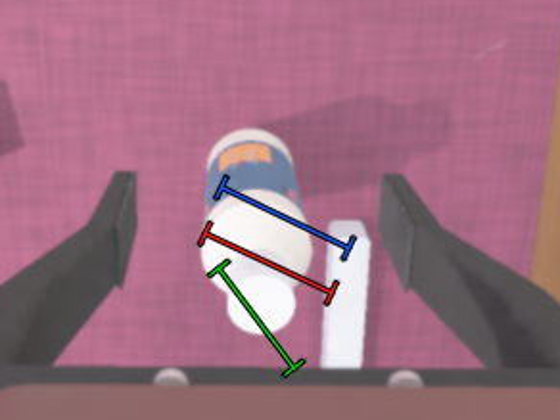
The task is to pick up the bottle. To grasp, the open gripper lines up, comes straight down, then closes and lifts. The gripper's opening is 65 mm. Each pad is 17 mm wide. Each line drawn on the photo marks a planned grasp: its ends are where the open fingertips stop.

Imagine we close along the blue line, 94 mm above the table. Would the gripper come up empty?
Yes.
